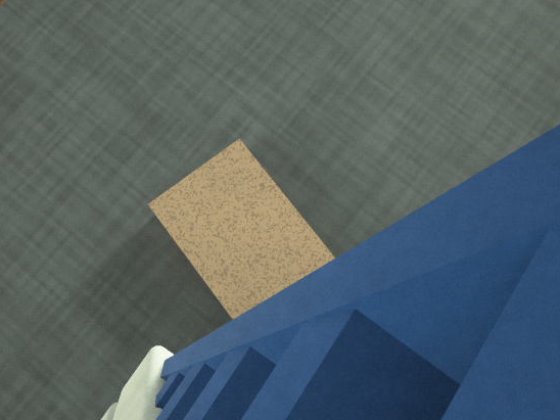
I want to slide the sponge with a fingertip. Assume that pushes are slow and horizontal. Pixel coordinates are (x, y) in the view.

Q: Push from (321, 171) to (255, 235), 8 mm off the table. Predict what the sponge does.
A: It slides along with almost no turn.
